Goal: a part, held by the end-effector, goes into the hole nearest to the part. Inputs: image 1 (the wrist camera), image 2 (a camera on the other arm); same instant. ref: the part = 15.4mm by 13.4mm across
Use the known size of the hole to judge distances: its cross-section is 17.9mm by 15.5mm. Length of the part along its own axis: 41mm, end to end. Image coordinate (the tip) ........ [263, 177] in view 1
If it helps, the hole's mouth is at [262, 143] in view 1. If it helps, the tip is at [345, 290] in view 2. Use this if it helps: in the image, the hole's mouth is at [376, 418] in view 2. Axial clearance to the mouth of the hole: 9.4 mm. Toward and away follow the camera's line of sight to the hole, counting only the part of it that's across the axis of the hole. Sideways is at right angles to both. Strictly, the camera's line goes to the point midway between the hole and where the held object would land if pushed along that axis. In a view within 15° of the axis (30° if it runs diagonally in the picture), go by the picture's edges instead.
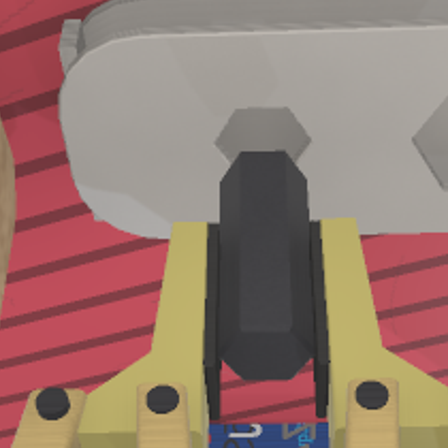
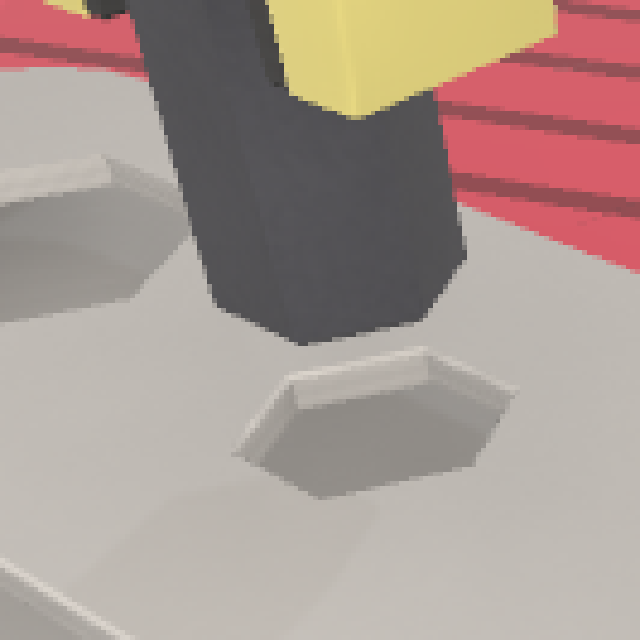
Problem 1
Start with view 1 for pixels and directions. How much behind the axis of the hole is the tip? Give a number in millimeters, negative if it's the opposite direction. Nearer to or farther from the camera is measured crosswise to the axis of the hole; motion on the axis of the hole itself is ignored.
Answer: 0.0

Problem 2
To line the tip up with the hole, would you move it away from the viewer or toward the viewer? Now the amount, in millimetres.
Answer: 0.0 mm

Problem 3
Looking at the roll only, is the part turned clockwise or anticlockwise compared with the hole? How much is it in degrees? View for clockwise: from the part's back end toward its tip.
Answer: 0°
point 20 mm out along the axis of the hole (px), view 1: [264, 219]
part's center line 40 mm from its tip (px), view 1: [266, 354]
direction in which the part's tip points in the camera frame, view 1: [0.00, -0.76, 0.65]
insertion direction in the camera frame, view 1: [0.00, -0.76, 0.65]
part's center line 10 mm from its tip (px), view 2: [309, 140]
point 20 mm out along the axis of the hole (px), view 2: [306, 130]
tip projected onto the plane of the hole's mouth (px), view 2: [376, 418]
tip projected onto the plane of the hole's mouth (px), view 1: [262, 143]
